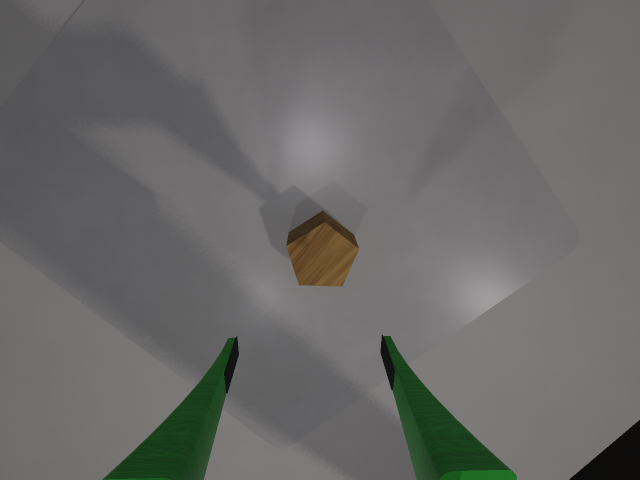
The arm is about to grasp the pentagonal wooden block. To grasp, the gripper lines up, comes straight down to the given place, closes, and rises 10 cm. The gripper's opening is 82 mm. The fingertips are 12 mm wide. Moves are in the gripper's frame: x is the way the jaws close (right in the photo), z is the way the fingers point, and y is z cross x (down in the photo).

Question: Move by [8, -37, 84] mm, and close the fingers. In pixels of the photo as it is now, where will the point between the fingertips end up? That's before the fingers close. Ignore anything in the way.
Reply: [320, 235]

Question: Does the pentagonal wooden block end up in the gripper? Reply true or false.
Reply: true

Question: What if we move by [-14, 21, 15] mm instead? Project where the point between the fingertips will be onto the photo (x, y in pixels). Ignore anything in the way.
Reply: [287, 357]

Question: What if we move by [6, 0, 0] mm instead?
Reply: [320, 344]
